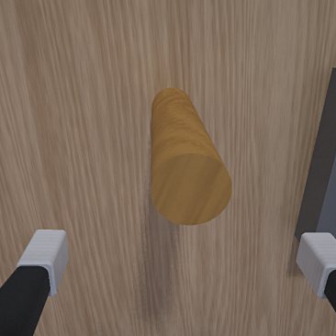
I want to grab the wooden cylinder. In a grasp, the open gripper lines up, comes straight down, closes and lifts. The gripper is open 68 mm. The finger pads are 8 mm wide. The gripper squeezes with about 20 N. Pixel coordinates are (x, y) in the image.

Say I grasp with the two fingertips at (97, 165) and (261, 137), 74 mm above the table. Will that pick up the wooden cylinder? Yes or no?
Yes
